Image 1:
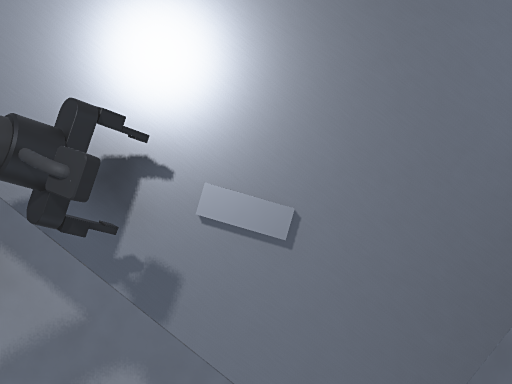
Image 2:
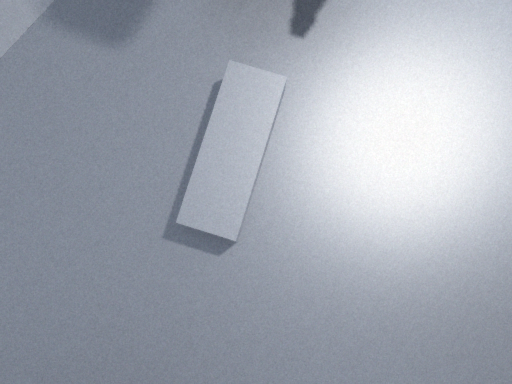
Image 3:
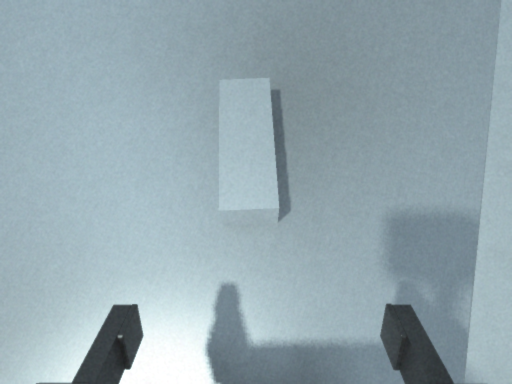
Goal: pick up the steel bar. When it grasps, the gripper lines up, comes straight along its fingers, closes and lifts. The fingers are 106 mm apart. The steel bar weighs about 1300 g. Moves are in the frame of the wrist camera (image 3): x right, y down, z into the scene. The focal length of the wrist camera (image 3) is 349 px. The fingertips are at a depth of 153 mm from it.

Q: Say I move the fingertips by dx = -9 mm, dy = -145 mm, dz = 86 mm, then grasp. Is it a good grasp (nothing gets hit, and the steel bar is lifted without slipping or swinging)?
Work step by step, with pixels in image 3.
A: Open fingertips: [169, 63] and [324, 61]
Their height above the table: 85 mm
Way in: clear.
Between the pads: nothing. They close 61 mm to the side of it.
Answer: No
